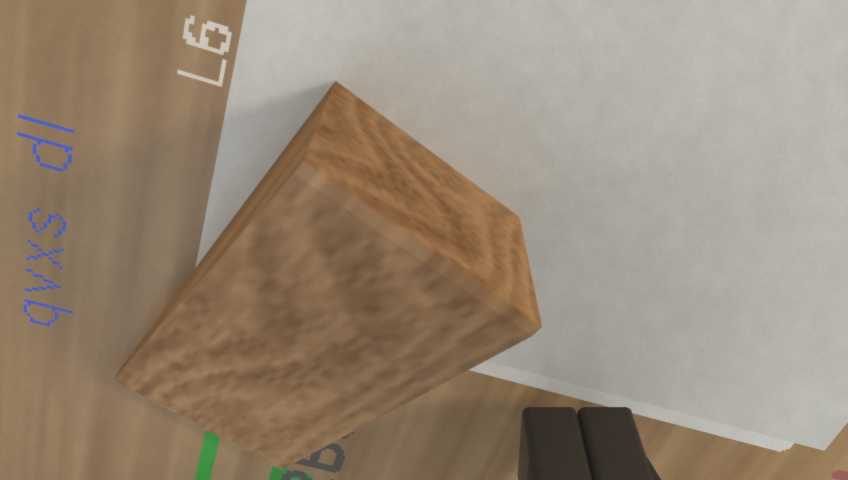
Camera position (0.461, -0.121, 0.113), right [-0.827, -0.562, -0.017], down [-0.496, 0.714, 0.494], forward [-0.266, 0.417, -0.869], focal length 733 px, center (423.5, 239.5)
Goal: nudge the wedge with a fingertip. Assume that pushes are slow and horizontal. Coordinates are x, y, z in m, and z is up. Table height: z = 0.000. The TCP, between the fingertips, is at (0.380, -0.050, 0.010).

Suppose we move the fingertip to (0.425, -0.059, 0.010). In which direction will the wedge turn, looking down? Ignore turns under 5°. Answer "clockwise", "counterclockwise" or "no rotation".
counterclockwise
